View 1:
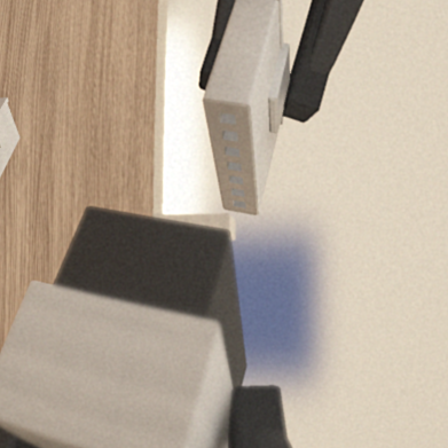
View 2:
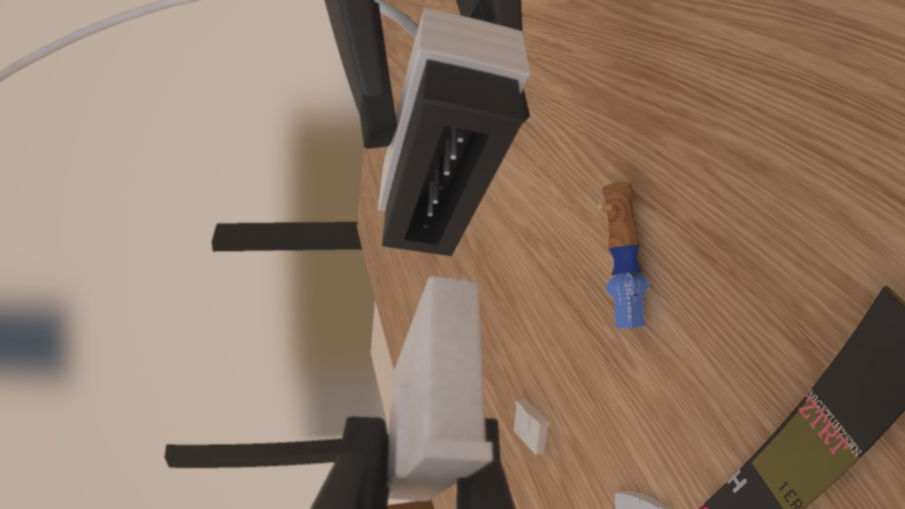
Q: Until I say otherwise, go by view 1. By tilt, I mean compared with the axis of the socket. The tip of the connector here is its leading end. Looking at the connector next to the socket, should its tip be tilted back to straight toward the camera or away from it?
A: Its tip should be tilted back toward the camera.
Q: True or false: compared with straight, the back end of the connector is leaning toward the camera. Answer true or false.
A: true
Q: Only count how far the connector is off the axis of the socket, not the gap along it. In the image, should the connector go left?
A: Yes
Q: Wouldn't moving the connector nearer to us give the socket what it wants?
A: Yes
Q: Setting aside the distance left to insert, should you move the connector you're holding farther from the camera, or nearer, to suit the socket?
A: Nearer
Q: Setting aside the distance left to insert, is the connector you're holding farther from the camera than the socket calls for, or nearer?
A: Farther
